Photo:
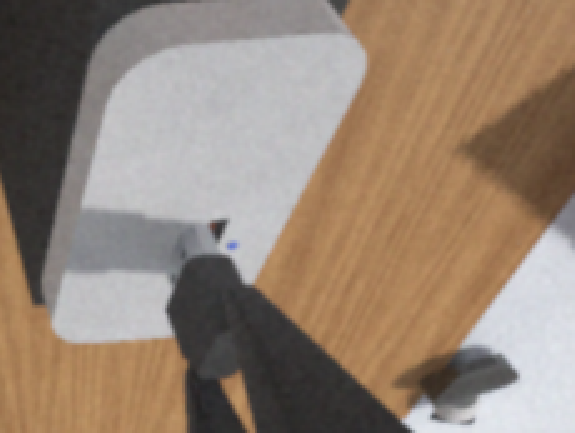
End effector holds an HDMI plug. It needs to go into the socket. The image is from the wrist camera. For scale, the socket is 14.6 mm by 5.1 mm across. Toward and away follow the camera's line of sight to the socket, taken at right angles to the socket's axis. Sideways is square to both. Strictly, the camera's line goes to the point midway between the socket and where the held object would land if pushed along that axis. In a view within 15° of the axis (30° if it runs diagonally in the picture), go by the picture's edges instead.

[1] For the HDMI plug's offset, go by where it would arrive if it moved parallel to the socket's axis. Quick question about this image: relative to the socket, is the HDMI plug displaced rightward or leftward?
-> It's displaced leftward.

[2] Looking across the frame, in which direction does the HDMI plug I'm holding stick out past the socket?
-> To the left.

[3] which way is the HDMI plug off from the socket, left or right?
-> left

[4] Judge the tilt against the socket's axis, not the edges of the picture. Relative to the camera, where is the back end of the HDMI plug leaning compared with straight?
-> Toward the camera
